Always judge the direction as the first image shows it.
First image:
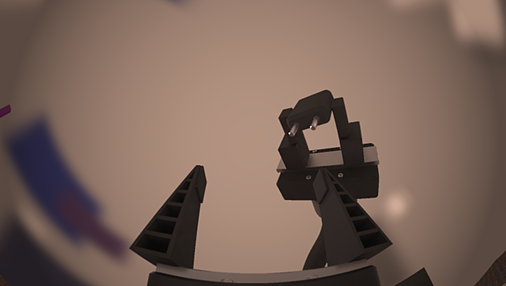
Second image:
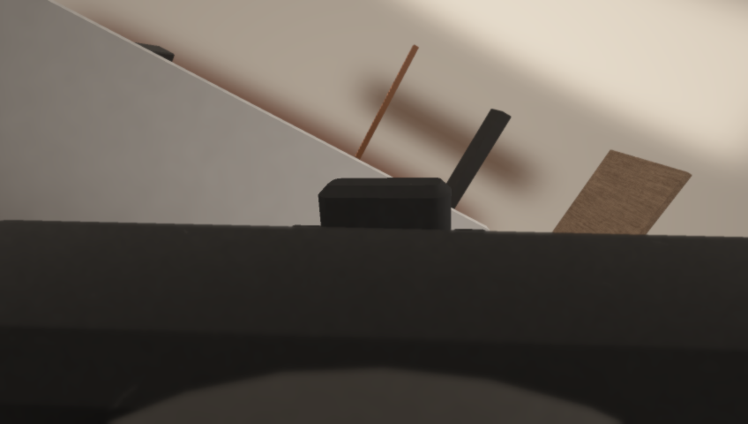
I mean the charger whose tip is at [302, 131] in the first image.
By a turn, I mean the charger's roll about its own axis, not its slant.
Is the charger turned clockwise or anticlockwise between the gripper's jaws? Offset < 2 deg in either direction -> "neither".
Anticlockwise
